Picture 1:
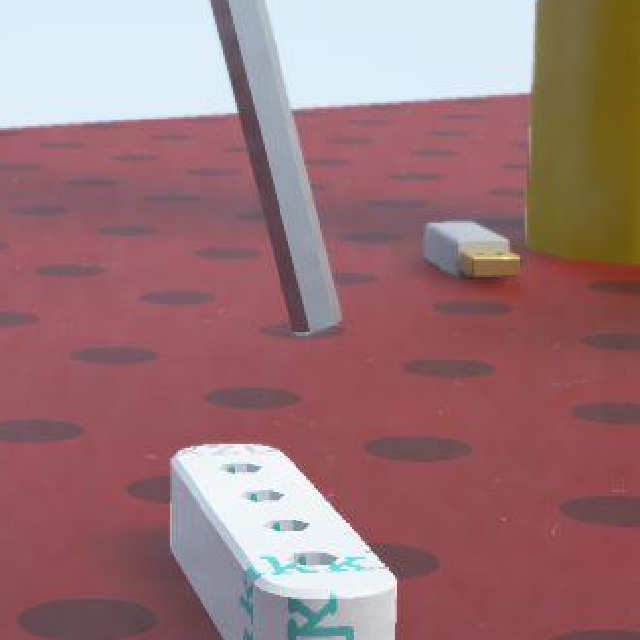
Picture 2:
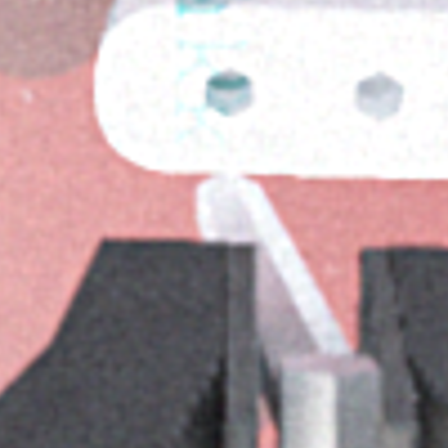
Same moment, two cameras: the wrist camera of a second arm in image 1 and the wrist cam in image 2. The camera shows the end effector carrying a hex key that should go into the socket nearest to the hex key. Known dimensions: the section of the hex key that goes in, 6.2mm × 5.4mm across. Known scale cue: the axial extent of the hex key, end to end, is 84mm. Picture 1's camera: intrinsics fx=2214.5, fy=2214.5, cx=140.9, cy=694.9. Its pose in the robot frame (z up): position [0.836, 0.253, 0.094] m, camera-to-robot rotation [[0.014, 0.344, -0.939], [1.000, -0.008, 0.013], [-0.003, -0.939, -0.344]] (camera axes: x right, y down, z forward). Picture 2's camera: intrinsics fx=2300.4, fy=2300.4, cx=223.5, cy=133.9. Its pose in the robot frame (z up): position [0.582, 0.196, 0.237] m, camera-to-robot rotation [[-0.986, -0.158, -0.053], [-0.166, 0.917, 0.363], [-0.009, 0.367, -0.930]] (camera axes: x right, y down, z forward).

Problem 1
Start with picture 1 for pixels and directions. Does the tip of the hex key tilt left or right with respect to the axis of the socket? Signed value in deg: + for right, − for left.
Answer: 15.1
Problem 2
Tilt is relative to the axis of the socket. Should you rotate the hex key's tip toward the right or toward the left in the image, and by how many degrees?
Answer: Toward the left, 15.1°
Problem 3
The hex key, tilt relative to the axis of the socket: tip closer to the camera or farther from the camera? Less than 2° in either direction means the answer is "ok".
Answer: ok
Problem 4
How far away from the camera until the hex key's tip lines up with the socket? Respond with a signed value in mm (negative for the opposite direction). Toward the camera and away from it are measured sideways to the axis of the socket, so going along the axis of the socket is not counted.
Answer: 0.0
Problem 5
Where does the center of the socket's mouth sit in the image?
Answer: [312, 558]
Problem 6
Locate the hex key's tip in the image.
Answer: [318, 328]
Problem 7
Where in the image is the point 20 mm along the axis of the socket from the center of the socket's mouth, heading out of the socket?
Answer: [316, 401]
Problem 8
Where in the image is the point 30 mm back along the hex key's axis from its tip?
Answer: [257, 80]
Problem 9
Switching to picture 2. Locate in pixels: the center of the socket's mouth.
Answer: [229, 92]
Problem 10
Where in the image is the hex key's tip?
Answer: [227, 202]
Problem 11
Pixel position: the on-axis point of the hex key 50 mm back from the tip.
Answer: [277, 310]
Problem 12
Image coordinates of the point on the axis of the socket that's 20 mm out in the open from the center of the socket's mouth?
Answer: [228, 166]
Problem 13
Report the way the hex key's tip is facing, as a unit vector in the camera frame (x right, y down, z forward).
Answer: [-0.07, -0.12, 0.99]
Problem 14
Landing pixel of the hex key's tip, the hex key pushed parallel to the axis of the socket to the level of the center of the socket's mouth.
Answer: [229, 92]
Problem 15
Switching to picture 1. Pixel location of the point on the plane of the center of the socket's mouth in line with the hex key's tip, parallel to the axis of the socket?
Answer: [312, 558]
